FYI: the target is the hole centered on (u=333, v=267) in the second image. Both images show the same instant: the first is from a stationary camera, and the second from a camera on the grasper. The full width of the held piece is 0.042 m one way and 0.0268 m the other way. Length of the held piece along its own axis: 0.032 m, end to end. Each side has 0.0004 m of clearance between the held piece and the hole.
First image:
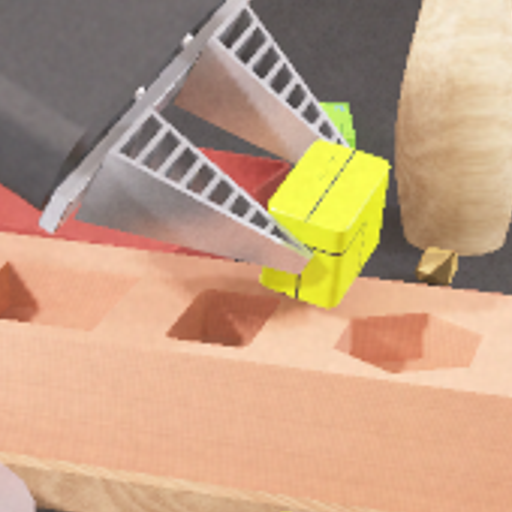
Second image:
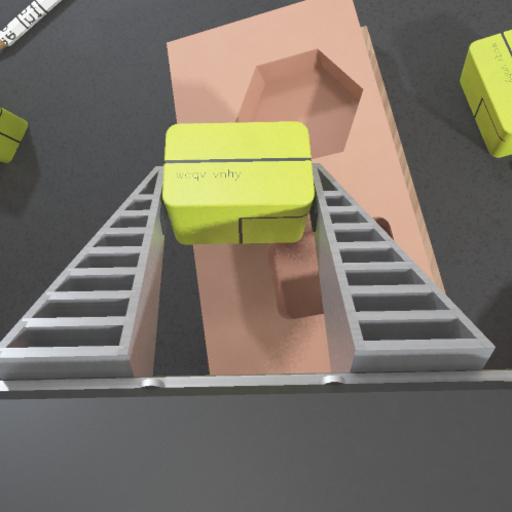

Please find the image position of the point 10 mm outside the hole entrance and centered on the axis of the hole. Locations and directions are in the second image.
(330, 264)

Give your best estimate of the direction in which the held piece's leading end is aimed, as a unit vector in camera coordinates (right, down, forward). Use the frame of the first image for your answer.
[-0.09, 0.77, 0.63]

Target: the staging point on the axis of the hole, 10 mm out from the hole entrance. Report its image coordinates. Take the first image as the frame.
(224, 288)

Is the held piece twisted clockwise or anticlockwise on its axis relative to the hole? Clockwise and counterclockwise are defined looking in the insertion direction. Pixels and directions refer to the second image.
clockwise

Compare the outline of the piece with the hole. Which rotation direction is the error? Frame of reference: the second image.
Clockwise

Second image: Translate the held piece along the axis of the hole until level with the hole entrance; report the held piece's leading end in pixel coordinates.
(248, 213)

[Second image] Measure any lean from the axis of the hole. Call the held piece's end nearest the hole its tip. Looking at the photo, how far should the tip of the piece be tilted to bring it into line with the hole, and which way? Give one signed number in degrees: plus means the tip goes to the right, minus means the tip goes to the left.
15°

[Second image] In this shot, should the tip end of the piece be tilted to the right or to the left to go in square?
It should be tilted to the right.

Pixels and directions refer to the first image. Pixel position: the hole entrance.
(224, 317)

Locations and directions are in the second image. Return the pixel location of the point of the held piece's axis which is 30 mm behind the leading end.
(237, 165)

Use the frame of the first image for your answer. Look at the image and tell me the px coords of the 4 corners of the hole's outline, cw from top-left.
(203, 288), (283, 298), (246, 348), (162, 337)

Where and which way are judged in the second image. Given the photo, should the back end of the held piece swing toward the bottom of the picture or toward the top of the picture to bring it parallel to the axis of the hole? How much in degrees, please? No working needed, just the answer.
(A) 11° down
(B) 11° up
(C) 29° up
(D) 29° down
A

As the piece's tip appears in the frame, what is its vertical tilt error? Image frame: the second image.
Tip tilted down

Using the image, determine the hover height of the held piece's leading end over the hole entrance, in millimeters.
13.0 mm

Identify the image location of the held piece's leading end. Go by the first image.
(320, 261)

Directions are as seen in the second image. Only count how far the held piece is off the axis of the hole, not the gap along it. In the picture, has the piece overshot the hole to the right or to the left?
It has overshot to the left.

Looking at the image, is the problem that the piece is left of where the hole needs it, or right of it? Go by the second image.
It's left of it.

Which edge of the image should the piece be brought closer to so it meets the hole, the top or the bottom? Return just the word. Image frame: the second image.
bottom

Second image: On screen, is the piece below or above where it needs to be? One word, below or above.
above

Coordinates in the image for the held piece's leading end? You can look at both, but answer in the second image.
(238, 205)

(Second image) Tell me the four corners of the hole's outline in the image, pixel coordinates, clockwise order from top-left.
(265, 240), (387, 214), (409, 298), (279, 321)

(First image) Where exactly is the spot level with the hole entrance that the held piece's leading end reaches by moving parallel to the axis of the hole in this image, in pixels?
(318, 297)

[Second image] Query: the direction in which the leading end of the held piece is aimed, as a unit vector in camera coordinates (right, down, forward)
[0.01, 0.49, 0.87]

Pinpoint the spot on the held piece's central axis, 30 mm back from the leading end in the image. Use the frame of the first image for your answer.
(329, 189)

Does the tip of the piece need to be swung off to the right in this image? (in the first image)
Yes.
